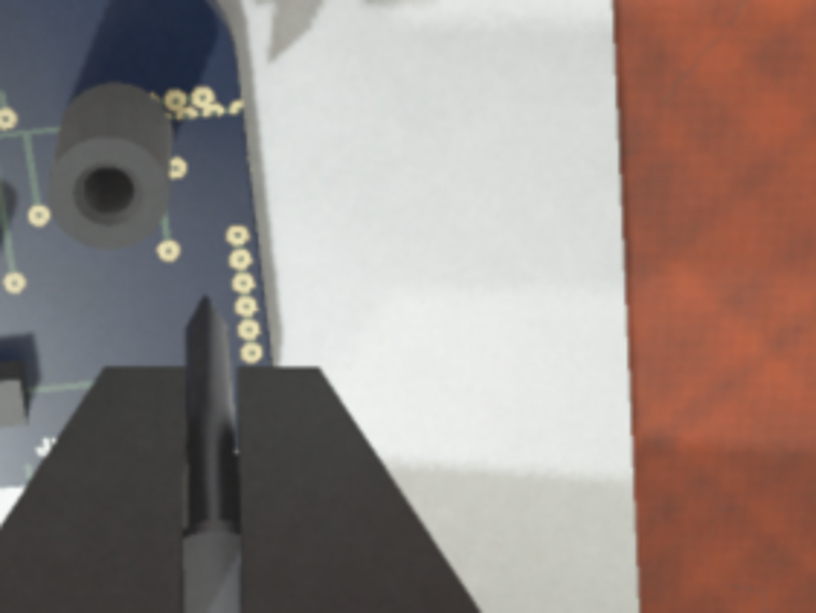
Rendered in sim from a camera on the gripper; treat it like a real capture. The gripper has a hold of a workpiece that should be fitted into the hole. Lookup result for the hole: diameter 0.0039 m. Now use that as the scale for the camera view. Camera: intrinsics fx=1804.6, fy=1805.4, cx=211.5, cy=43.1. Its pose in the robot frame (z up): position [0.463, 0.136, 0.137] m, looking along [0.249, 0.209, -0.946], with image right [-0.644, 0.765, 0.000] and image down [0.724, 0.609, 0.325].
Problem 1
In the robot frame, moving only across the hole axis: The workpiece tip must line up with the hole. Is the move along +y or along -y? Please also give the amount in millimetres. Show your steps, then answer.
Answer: Move right ≈ -7.9 mm, along [-0.59, 0.81, 0.00]
Move to the far side ≈ -7.2 mm, along [0.81, 0.59, 0.00]
y: -7.9 × 0.81 + -7.2 × 0.59 = -10.6 mm
=> -y, 10.6 mm
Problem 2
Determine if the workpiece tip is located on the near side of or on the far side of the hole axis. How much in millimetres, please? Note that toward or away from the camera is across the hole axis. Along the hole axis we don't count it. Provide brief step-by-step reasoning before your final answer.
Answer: Tip at [205, 297], hole at [108, 194]
Gap along the axis ≈ 2.0 mm
Pushed straight in, it lands at [205, 285]
Its miss has a component of 85.2 px to the far side
Scale that way ≈ 11.88 px/mm
Offset = 85.2 / 11.88 = 7.2 mm
=> far side, 7.2 mm
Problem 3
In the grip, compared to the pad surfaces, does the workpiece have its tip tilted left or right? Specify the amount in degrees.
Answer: left, 1°
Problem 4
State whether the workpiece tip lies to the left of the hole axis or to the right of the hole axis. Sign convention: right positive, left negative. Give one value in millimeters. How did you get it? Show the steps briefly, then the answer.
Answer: Tip at [205, 297], hole at [108, 194]
Gap along the axis ≈ 2.0 mm
Pushed straight in, it lands at [205, 285]
Its miss has a component of 103.0 px right
Scale that way ≈ 13.06 px/mm
Offset = 103.0 / 13.06 = 7.9 mm
=> 7.9
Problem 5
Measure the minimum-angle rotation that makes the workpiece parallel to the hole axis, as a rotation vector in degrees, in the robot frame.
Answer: [4, -3, 0]
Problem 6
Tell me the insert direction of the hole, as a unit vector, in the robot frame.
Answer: [0.00, 0.00, -1.00]
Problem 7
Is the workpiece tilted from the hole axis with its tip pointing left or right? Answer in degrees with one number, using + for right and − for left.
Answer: -2
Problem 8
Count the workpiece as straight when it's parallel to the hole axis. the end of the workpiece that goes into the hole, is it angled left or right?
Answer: left
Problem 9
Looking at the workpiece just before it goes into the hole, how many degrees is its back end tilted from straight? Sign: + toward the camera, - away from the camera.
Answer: -5°
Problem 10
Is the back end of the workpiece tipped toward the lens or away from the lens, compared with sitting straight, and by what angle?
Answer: Away from the lens, 5°
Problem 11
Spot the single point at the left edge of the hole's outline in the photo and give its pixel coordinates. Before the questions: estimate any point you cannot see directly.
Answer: [82, 192]
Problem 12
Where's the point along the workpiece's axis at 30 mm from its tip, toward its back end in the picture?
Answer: [215, 559]
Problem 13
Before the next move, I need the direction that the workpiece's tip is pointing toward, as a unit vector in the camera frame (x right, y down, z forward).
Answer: [-0.02, -0.40, 0.91]
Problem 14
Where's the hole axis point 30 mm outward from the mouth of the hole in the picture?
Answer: [81, 395]
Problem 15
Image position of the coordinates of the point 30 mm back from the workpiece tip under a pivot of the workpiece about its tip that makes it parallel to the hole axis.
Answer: [203, 524]
